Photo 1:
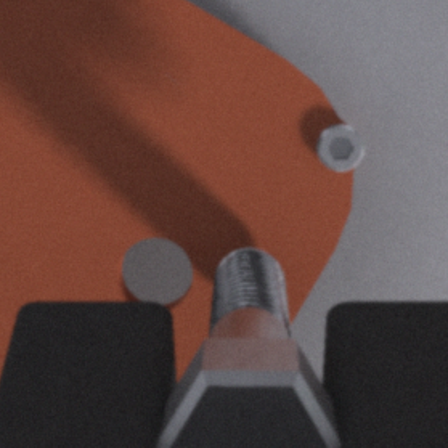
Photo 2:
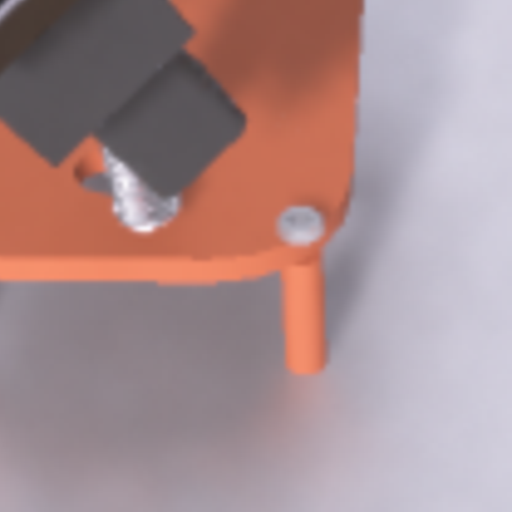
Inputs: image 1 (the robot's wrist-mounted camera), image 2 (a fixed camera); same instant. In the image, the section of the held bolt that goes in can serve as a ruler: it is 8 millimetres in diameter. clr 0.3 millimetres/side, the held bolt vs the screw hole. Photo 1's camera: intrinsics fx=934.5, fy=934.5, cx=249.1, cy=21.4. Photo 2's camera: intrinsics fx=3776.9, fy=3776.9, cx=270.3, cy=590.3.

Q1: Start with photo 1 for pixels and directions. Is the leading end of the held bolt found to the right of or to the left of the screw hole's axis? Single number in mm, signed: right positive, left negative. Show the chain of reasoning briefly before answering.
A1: Tip at (249, 280), screw hole at (155, 275)
Gap along the axis ≈ 1.9 mm
Pushed straight in, it lands at (249, 276)
Its miss has a component of 94.4 px right
Scale that way ≈ 8.76 px/mm
Offset = 94.4 / 8.76 = 10.8 mm
So: 10.8
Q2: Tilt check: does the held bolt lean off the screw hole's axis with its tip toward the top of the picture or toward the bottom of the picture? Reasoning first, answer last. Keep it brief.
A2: Tip at (249, 280)
30 mm back along its center line: (249, 415)
If it were straight, that would be at (247, 376)
The difference has a component of 39.8 px toward the bottom of the picture
At about 12.6 px/mm, that's 39.8 / 12.6 = 3.2 mm
Its back end leans asin(3.2 / 30) = 6° that way, so its tip points toward the top of the picture
So: up
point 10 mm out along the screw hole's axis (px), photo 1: (144, 299)
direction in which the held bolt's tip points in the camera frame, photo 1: [0.00, -0.09, 1.00]
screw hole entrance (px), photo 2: (109, 170)
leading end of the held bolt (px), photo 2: (148, 208)
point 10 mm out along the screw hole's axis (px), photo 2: (104, 104)
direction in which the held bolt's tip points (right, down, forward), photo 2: [0.13, 0.66, 0.74]
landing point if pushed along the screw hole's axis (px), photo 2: (149, 221)
